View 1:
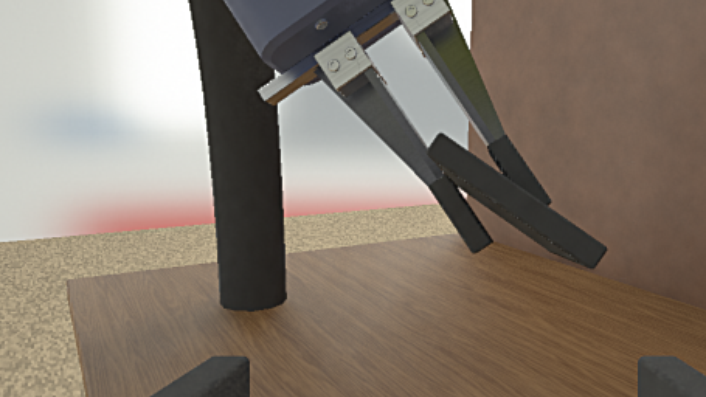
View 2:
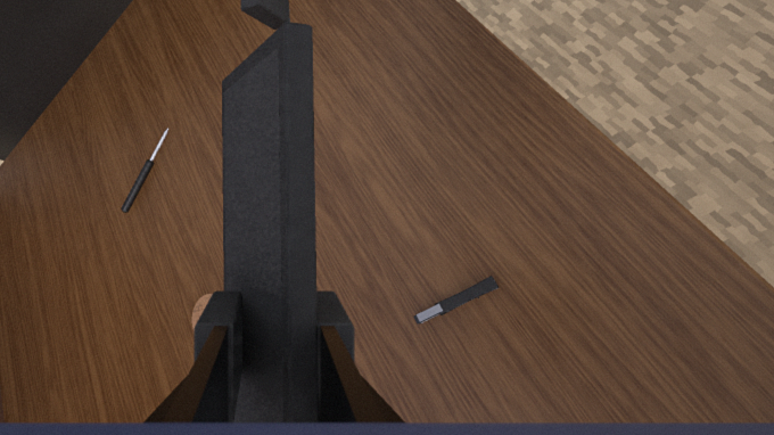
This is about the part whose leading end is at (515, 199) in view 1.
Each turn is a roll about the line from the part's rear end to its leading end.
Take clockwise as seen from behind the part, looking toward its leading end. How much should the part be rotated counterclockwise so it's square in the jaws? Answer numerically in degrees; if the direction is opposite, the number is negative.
21
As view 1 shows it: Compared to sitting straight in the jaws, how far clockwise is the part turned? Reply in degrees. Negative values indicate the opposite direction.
-21
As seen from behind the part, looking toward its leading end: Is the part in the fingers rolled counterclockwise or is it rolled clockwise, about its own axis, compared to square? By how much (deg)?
clockwise, 21 degrees
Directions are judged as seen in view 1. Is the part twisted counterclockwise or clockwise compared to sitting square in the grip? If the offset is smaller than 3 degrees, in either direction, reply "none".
counterclockwise
